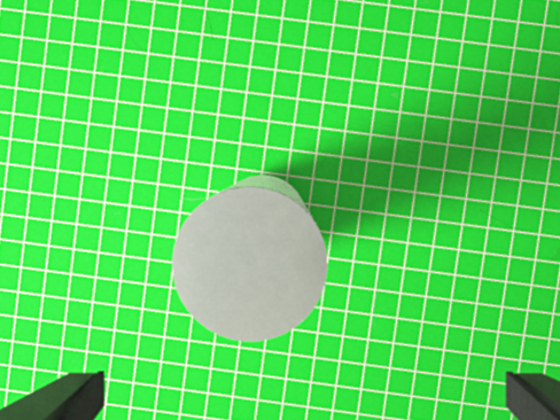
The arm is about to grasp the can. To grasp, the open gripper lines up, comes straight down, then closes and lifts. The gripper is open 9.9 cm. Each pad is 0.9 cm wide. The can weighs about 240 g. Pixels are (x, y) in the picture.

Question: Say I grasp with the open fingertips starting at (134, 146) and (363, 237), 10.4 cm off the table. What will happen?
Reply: It slips out as the fingers close.
